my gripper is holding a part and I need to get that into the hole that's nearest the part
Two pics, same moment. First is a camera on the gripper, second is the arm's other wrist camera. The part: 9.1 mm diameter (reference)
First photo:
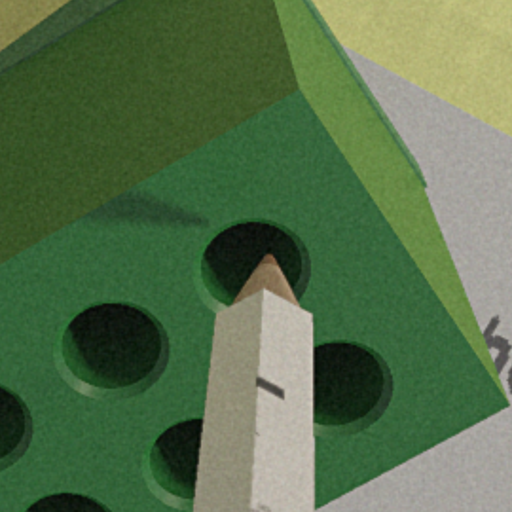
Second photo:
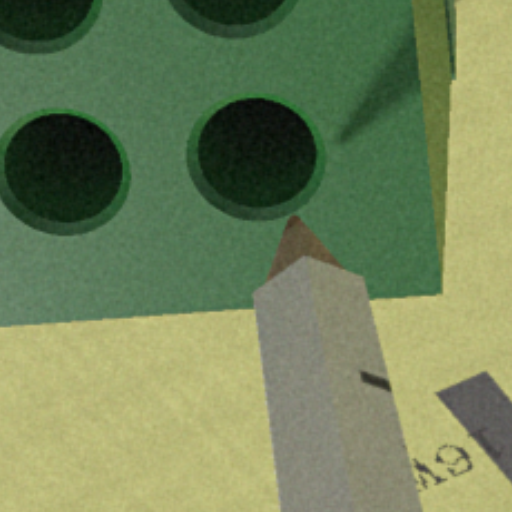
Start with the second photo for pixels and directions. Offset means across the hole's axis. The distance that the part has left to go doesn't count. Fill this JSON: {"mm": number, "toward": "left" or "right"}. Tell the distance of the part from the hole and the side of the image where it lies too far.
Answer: {"mm": 4.1, "toward": "right"}
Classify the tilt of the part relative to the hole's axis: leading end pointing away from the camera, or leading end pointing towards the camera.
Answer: away
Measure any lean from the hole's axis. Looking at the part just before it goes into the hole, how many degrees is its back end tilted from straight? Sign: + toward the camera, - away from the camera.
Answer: +5°
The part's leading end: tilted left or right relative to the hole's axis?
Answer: left
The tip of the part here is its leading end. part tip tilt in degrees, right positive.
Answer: -8
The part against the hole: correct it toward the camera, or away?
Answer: toward the camera
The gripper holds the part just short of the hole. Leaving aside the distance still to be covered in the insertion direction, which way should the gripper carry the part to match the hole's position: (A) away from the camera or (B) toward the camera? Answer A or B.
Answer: B
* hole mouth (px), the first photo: (251, 271)
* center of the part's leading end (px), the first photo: (268, 259)
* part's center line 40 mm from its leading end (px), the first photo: (257, 481)
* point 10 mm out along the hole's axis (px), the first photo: (262, 326)
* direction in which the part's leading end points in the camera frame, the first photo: [0.10, -0.26, 0.96]
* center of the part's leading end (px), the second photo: (293, 220)
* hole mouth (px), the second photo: (256, 157)
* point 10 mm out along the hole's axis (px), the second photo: (242, 212)
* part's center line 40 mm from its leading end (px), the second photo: (342, 479)
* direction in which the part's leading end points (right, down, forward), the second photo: [-0.13, -0.22, 0.97]
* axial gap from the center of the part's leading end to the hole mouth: 5.5 mm
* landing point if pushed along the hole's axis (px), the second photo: (299, 190)
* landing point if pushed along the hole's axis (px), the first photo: (262, 230)
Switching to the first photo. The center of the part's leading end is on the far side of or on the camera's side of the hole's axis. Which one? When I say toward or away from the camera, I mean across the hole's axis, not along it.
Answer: camera's side
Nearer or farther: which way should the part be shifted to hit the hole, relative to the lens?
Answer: Farther
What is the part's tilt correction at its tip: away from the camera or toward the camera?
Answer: The tip needs 8° toward the camera.
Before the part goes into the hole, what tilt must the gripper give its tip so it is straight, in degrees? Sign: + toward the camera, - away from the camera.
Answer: +8°
